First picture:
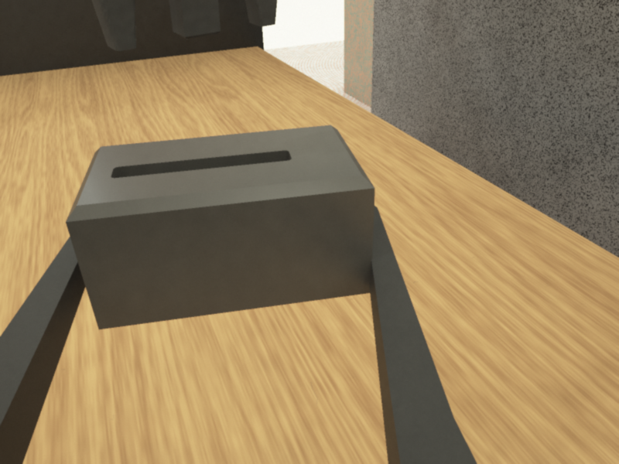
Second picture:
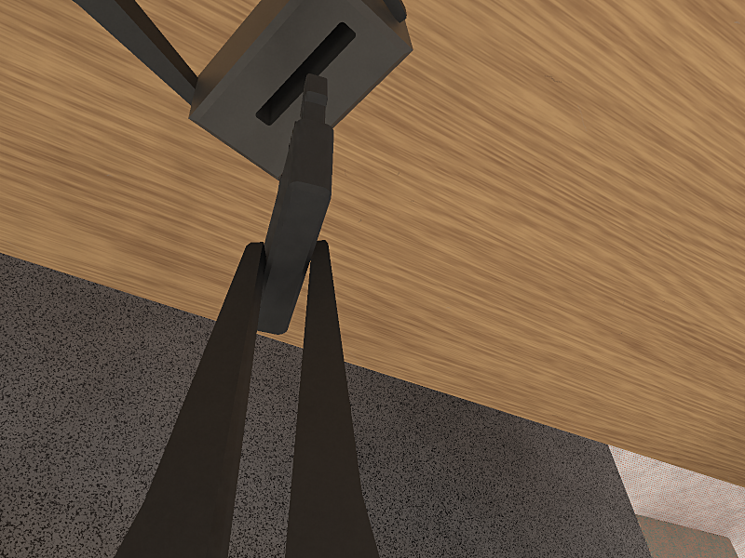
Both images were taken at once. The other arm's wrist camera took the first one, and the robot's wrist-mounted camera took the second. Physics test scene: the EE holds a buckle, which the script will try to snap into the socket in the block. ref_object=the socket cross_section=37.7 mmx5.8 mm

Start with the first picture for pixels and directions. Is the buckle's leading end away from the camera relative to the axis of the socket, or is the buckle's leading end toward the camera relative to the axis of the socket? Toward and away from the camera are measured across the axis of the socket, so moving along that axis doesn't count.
away
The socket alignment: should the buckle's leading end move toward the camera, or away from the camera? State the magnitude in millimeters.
toward, 1.2 mm
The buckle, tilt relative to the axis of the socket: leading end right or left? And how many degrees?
left, 2 deg
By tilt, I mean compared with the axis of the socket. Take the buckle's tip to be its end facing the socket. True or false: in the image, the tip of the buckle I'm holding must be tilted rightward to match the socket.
True
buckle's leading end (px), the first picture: (197, 34)
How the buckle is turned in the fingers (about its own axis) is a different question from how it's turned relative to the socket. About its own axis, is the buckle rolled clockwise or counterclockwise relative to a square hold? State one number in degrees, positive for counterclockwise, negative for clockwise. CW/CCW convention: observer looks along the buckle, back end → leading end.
-19
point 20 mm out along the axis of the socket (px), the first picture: (189, 68)
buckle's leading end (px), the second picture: (301, 135)
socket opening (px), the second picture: (303, 76)
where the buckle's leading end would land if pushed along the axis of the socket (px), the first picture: (213, 160)
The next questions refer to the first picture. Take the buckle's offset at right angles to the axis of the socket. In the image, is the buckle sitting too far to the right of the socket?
Yes
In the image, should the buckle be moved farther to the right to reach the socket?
No
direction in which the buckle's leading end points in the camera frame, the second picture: [-0.01, -0.69, 0.72]
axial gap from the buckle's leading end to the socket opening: 26.0 mm
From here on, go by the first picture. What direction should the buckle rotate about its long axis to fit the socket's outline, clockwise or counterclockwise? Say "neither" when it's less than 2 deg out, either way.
clockwise
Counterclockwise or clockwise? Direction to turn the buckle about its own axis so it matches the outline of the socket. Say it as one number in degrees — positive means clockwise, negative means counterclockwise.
27
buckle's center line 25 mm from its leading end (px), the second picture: (295, 193)
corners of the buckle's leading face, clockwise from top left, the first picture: (106, 45), (262, 19), (276, 24), (117, 51)
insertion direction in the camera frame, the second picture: [-0.07, -0.70, 0.71]
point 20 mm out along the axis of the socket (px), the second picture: (304, 113)
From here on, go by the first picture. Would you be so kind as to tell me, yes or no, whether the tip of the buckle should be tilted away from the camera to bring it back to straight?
No
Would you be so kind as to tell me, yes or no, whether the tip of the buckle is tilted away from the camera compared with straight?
Yes
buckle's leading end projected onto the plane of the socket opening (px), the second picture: (301, 85)
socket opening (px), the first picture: (203, 163)
